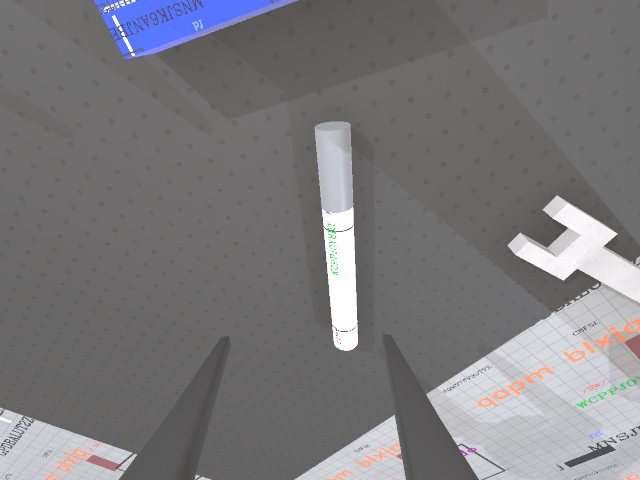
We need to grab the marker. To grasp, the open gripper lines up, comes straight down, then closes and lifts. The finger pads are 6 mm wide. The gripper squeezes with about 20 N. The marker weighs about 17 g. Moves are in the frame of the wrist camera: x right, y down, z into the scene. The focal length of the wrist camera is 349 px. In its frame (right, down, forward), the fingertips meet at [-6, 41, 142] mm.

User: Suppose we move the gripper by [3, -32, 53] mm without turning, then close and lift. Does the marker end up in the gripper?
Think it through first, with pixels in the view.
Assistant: Open fingertips: [260, 255] and [371, 253]
Their height above the table: 7 mm
Way in: clear.
The fingers overlap it by 9 mm from their tips.
Width at the pads: 15 mm
Once gripped, the pads press on it head-on.
Weight: about 17 g
Center of mass: [340, 253], 1 mm horizontally from the middle of where it's gripped
The pads can hold that.
Answer: Yes.

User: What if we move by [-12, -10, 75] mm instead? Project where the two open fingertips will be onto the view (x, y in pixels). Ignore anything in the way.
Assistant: [242, 289] and [341, 287]

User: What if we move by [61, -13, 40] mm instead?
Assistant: [366, 294] and [486, 292]

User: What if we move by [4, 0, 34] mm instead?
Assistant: [255, 321] and [378, 319]

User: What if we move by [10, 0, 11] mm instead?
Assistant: [259, 333] and [400, 331]

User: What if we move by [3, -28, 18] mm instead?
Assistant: [247, 268] and [382, 266]

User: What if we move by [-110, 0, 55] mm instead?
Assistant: [60, 312] and [168, 311]

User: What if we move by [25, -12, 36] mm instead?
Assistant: [296, 297] and [418, 295]

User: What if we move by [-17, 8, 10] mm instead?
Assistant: [196, 352] and [337, 351]
